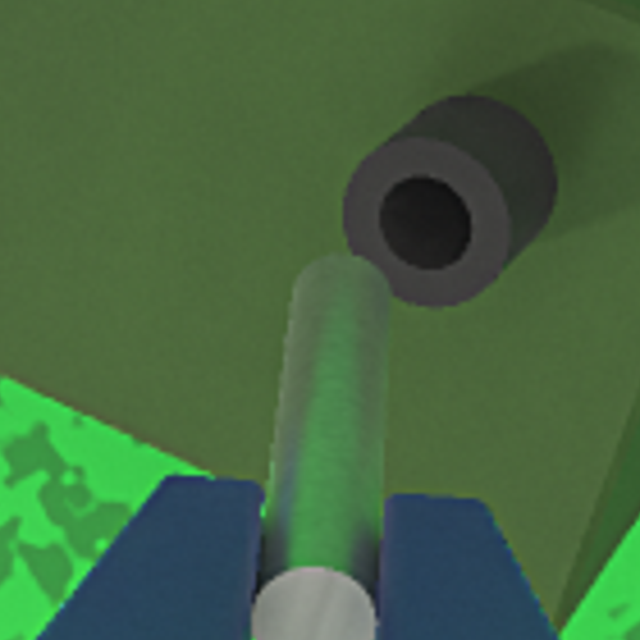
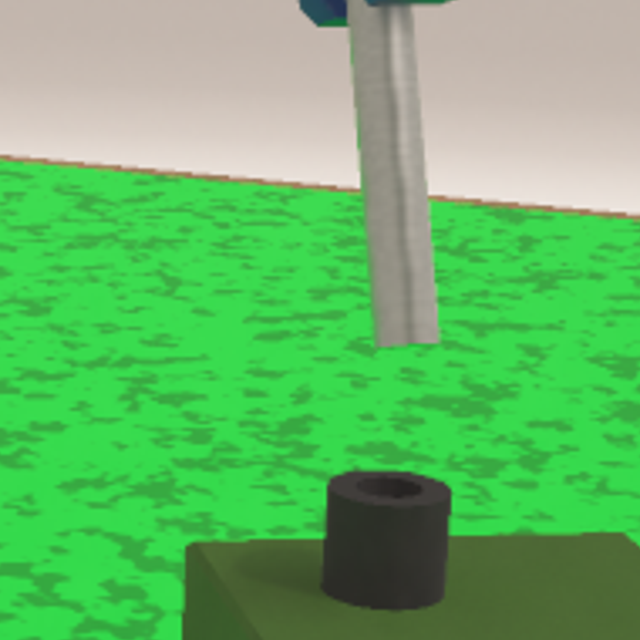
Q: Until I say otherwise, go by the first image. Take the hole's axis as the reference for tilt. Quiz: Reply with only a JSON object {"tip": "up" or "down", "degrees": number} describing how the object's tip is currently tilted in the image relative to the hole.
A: {"tip": "up", "degrees": 3.0}
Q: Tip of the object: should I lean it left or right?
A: Right.
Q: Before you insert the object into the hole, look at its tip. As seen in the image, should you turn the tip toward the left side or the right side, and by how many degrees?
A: The right side, 18.9 degrees
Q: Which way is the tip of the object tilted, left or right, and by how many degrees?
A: Left, 18.9 degrees
